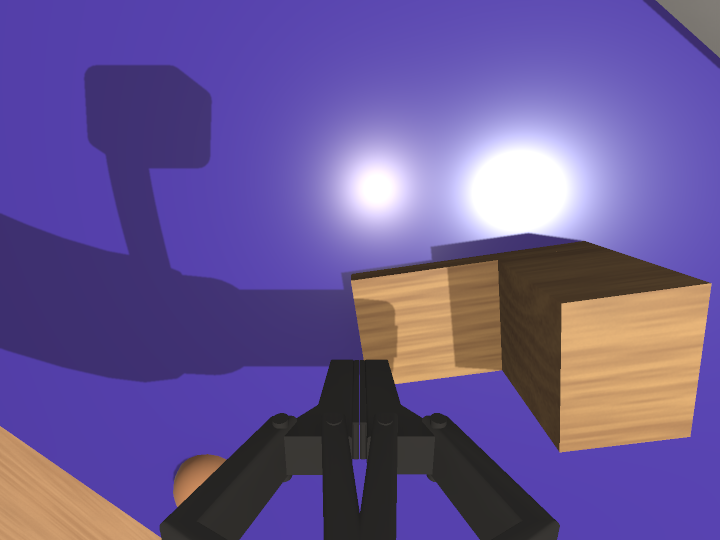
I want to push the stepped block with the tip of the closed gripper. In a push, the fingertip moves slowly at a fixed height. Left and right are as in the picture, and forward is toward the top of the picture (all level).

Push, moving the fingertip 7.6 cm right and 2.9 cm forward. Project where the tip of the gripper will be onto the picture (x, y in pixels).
(565, 303)

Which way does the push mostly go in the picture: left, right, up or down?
right

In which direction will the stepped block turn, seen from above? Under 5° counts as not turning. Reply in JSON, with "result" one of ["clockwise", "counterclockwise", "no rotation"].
{"result": "clockwise"}
